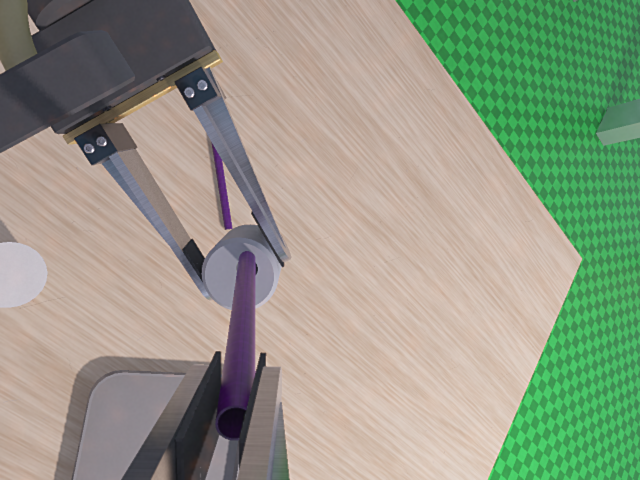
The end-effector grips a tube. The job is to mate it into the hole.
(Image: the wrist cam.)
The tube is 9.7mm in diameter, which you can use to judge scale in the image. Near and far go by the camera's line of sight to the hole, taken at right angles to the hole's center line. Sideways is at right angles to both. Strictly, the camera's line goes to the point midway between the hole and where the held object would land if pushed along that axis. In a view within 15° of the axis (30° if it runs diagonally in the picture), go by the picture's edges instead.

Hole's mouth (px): (246, 268)
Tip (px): (247, 259)
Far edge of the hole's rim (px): (241, 278)
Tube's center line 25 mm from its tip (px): (246, 271)
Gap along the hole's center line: 0.7 mm
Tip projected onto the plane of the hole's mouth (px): (247, 258)

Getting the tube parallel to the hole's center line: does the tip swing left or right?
Right

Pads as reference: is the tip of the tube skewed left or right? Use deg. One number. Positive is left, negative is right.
7

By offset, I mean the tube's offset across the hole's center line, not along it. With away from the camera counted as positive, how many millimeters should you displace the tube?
5.5 mm
